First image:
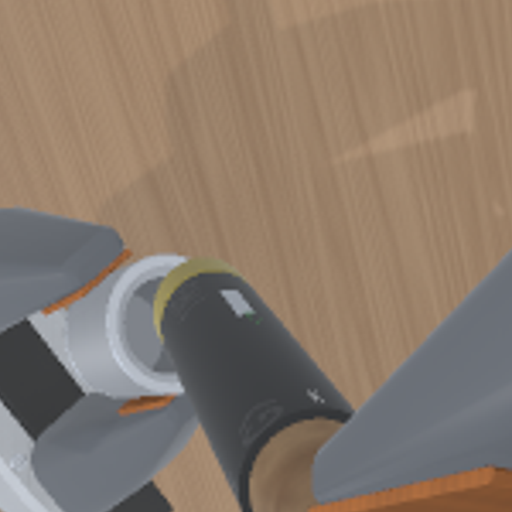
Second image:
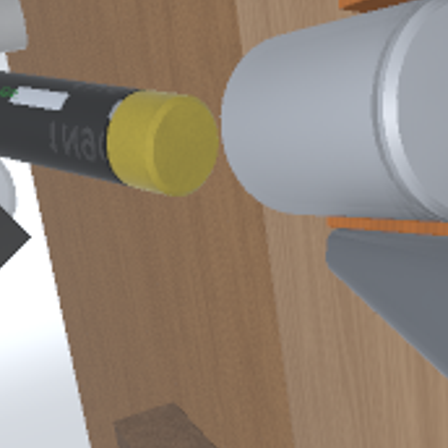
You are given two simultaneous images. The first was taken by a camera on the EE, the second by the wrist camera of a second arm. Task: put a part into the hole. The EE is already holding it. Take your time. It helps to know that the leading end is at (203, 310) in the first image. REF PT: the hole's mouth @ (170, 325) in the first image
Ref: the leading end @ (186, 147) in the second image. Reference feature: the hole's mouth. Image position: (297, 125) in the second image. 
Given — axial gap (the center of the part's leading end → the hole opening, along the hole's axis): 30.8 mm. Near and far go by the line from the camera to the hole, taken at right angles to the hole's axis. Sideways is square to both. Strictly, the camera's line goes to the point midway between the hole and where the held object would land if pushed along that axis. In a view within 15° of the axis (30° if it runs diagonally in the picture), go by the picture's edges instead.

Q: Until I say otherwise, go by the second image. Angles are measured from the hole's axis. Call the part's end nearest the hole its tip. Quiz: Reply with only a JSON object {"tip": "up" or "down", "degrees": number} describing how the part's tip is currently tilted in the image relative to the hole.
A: {"tip": "down", "degrees": 10}
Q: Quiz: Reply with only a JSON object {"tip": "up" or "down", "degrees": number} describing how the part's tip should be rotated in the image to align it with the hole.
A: {"tip": "up", "degrees": 10}
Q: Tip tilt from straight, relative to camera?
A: 18° away from the camera.
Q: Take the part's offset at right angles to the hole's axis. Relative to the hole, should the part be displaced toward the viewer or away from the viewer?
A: Away from the viewer
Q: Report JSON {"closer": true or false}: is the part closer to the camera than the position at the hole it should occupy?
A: {"closer": true}
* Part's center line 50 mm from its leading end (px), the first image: (256, 394)
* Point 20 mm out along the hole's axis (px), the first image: (204, 317)
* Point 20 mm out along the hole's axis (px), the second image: (232, 131)
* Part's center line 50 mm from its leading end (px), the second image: (20, 117)
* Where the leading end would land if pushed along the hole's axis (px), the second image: (279, 140)
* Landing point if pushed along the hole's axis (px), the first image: (151, 324)
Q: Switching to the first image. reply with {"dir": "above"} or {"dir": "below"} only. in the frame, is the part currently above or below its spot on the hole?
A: {"dir": "above"}
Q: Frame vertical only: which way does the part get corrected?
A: Toward the bottom
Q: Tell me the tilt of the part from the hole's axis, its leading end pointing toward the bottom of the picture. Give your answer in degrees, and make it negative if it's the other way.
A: -14
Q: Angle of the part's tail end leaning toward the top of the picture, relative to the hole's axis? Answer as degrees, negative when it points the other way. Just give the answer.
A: -14
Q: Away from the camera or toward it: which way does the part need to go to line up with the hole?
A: away
